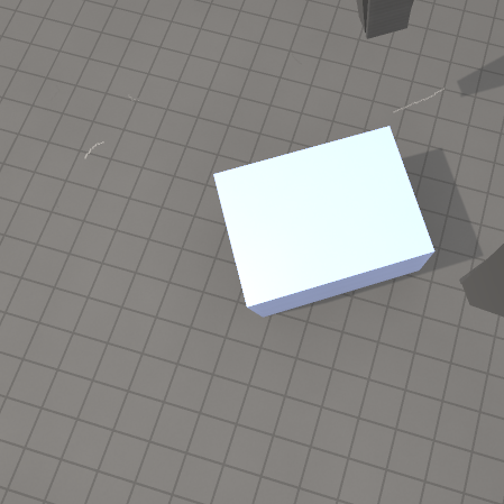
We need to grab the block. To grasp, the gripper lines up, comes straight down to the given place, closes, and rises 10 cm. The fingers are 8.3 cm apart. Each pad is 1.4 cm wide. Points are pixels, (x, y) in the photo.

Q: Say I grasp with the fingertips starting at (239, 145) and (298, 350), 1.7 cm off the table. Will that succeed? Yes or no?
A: Yes
